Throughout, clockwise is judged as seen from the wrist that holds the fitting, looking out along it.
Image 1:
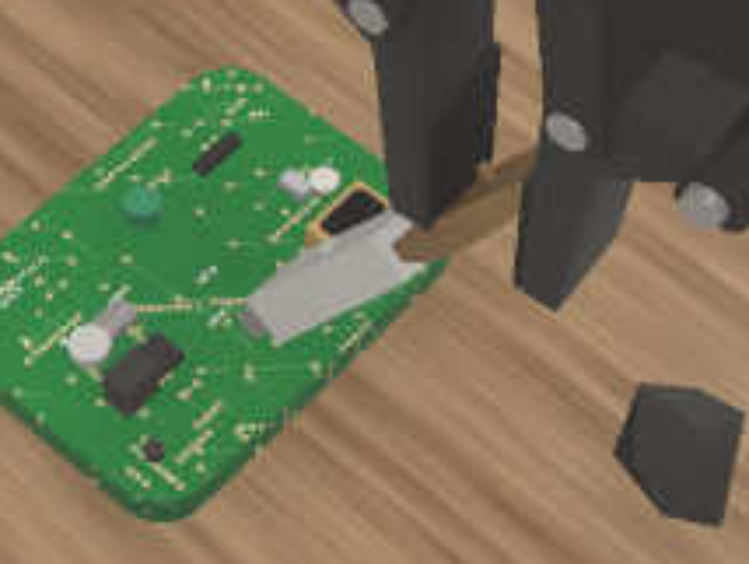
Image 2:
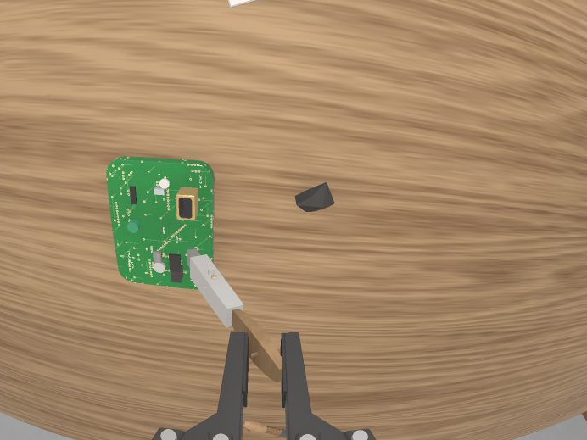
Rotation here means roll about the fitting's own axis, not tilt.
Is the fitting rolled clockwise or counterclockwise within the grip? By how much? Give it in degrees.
Clockwise, 6°
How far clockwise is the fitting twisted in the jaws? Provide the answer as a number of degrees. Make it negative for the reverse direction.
6
